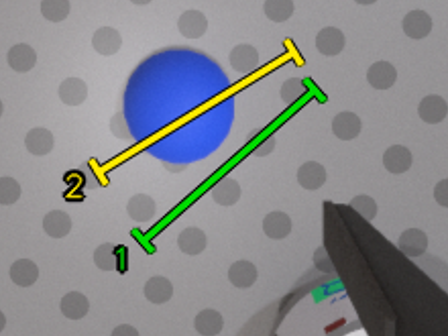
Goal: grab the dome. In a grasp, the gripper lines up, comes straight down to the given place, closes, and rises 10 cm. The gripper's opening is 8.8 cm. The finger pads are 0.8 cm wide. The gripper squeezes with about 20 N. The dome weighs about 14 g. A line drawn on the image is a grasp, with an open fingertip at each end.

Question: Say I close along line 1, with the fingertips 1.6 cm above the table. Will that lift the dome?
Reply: No.
